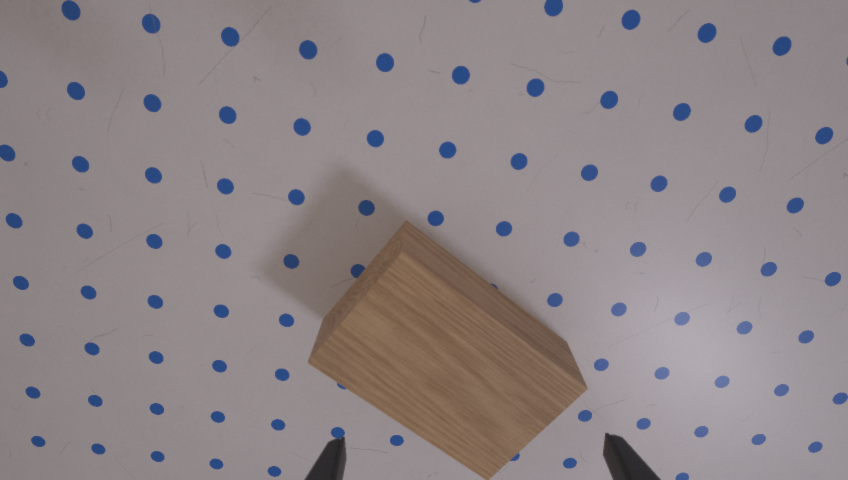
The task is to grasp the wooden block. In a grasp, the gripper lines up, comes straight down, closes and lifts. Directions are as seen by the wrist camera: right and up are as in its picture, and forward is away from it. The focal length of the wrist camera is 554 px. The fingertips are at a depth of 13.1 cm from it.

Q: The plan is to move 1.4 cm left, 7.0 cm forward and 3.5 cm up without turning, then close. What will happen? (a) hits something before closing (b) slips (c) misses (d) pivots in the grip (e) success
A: b

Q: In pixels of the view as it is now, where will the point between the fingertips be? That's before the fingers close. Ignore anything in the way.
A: [419, 277]

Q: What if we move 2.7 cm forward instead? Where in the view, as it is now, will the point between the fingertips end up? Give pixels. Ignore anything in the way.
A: [465, 410]
